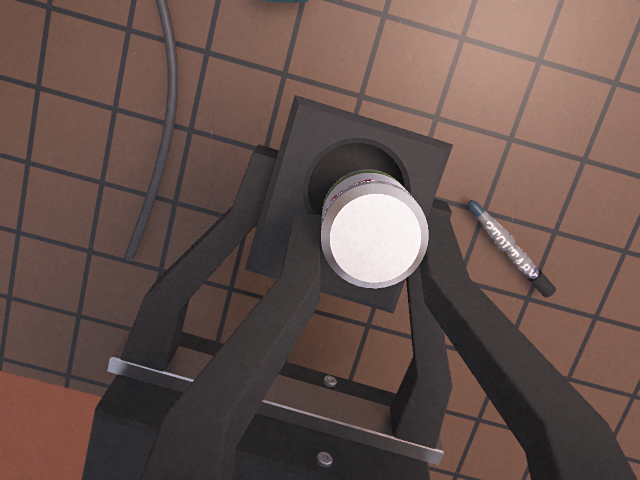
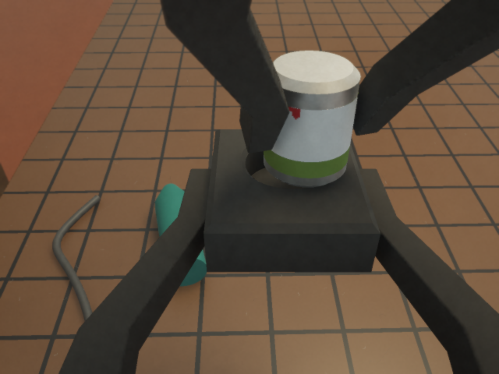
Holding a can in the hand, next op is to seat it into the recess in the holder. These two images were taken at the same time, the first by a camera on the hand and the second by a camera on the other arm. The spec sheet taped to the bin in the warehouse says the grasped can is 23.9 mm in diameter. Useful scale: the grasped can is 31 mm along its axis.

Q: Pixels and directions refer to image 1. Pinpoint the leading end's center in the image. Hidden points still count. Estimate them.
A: (366, 212)
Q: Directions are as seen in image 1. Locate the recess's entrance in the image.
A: (356, 192)
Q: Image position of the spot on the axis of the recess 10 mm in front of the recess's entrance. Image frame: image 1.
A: (358, 198)
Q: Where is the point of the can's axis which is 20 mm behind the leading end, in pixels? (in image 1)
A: (371, 228)
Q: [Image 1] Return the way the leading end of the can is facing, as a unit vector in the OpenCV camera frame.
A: [0.01, -0.22, 0.98]
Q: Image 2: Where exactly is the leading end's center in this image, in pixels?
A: (304, 166)
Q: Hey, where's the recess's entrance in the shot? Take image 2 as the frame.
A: (288, 159)
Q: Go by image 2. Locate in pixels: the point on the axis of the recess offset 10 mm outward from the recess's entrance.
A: (290, 130)
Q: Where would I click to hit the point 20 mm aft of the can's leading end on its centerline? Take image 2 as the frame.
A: (309, 104)
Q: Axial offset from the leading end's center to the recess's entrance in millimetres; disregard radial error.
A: 0.4 mm
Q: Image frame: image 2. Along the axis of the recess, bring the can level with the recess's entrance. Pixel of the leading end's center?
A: (304, 167)
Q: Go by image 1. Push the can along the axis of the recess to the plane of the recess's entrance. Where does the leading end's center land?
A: (366, 212)
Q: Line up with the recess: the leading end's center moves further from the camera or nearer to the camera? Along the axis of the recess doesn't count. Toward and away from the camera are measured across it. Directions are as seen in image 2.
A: Further
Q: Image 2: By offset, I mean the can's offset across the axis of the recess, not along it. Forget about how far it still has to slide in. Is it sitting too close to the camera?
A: Yes
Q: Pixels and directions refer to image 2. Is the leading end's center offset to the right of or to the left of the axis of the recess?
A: Right
